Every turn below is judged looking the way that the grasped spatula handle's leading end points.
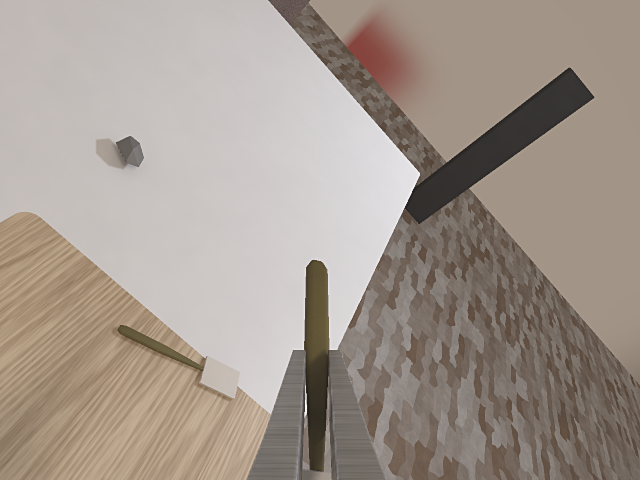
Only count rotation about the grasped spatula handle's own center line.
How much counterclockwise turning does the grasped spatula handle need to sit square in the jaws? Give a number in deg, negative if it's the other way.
18
